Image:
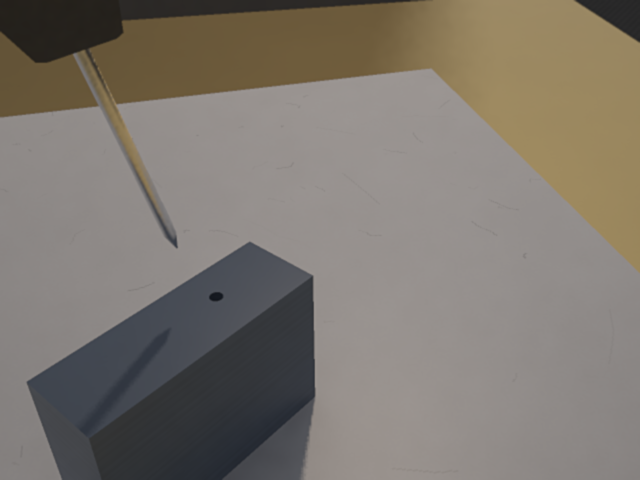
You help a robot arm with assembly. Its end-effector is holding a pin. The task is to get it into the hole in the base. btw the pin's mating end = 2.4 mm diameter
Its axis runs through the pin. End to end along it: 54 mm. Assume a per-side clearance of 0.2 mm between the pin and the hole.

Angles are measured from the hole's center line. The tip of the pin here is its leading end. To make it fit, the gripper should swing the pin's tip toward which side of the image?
Left
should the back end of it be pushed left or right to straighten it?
right
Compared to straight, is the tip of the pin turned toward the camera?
No
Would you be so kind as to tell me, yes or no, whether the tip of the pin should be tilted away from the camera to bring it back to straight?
No
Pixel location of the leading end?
(177, 247)
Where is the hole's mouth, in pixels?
(216, 296)
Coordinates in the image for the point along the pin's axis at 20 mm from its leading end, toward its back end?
(132, 157)
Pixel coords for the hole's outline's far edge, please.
(215, 292)
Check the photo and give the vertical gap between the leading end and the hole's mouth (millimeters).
12 mm
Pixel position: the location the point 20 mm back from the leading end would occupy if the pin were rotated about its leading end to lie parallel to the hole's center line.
(161, 147)
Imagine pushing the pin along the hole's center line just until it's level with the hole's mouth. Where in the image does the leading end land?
(184, 298)
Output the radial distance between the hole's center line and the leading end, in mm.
6 mm
